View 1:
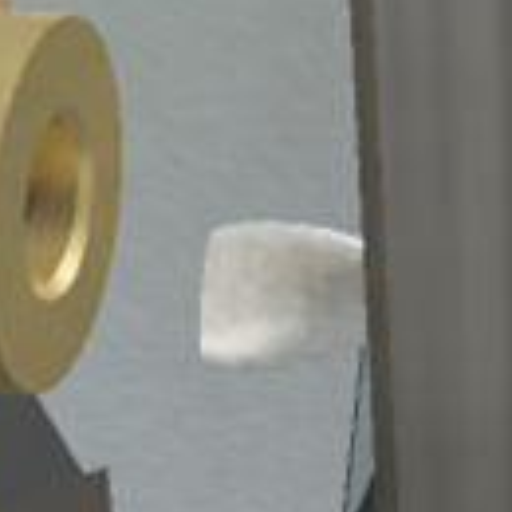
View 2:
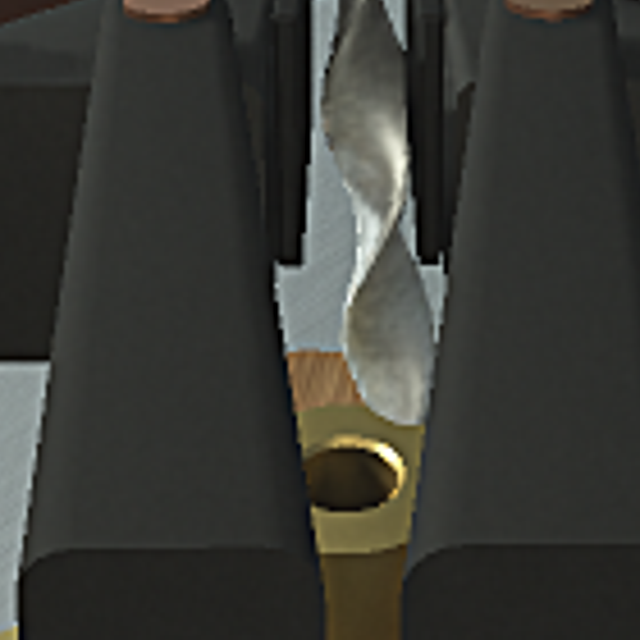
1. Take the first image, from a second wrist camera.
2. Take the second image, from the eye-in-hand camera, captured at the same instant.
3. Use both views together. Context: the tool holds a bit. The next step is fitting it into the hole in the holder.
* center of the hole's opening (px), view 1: [59, 203]
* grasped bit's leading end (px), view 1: [210, 298]
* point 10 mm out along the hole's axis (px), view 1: [260, 217]
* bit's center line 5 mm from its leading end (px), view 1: [311, 293]
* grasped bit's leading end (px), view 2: [393, 405]
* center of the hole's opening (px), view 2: [346, 473]
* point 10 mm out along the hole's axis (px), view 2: [345, 368]
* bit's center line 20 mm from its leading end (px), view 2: [374, 169]
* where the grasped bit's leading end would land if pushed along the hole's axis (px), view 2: [393, 487]
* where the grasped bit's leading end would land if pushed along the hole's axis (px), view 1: [54, 287]
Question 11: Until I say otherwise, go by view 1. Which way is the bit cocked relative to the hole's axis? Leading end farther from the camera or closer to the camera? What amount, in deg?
2.2° closer
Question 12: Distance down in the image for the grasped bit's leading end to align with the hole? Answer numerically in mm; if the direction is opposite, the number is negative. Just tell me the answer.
-4.2
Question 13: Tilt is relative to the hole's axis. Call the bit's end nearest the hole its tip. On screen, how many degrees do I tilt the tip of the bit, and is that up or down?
6.5°, up
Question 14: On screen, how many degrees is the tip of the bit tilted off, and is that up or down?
6.5°, down
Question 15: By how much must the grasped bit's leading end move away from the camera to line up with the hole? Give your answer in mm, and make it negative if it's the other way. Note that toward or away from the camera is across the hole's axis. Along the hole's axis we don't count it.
-0.6
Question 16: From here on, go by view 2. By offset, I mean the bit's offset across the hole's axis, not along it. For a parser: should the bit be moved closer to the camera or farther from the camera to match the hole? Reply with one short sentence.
It should be moved farther from the camera.
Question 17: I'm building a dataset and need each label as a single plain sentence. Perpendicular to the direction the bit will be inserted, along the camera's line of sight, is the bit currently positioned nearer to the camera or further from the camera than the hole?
It is positioned nearer to the camera.
